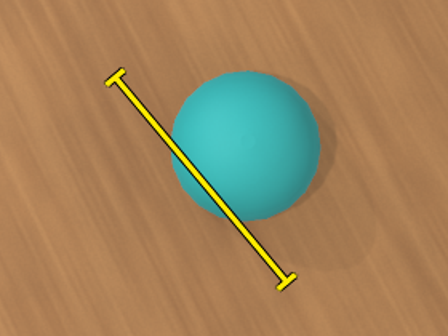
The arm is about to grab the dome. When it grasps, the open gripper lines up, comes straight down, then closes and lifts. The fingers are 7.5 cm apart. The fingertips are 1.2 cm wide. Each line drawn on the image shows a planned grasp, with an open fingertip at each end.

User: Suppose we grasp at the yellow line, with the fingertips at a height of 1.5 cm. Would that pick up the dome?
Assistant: No.
